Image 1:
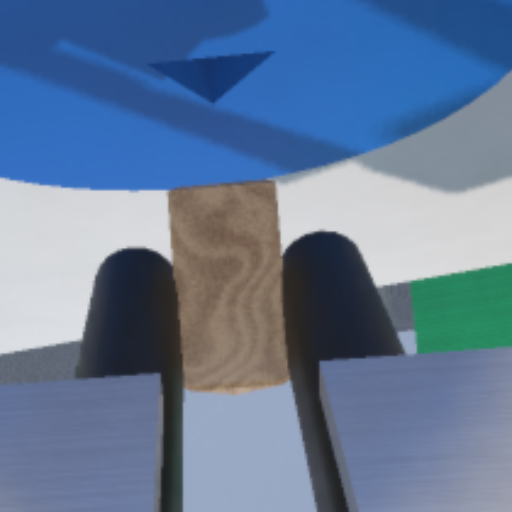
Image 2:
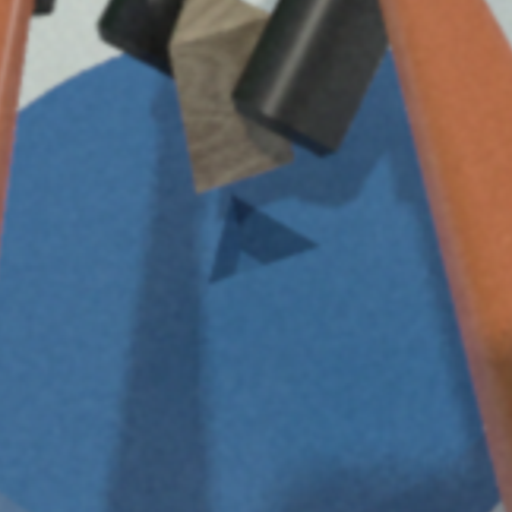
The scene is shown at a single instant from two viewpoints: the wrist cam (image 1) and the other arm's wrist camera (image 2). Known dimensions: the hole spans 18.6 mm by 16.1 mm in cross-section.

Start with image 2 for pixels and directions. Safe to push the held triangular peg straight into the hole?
No. Move the held triangular peg 0.7 mm farther from the camera. Then guide it straight in.

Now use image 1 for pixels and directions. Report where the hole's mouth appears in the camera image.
[211, 74]

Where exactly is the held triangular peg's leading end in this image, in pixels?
[221, 191]

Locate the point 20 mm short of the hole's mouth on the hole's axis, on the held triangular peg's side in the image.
[221, 204]

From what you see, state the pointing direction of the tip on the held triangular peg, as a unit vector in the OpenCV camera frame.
[-0.07, -0.99, 0.12]

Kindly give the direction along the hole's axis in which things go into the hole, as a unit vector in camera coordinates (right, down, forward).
[-0.07, -0.99, 0.12]

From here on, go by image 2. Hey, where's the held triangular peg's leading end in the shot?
[236, 161]

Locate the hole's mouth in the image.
[253, 240]

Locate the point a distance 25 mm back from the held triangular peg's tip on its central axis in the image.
[215, 32]

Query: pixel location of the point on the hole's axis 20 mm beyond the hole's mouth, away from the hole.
[238, 146]

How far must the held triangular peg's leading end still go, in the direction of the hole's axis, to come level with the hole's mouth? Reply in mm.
17.7 mm

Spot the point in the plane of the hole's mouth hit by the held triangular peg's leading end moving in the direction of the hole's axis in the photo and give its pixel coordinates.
[250, 244]

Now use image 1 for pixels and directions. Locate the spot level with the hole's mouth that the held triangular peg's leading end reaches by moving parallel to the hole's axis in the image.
[212, 76]
